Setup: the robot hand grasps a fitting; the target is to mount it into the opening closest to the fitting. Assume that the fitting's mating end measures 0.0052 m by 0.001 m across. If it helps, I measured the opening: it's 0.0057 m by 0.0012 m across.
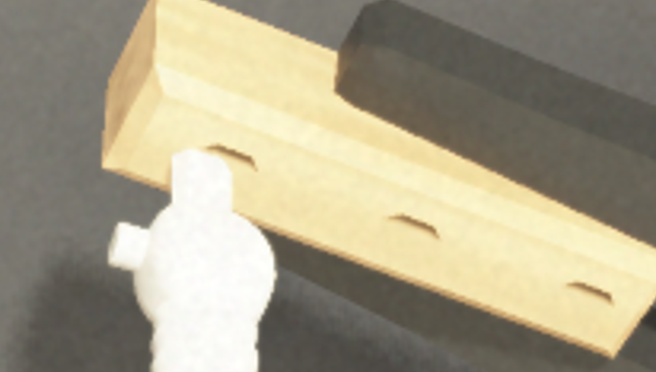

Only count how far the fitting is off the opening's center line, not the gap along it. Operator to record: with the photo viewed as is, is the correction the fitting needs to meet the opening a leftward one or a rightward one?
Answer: Rightward
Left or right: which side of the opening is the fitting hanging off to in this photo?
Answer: left
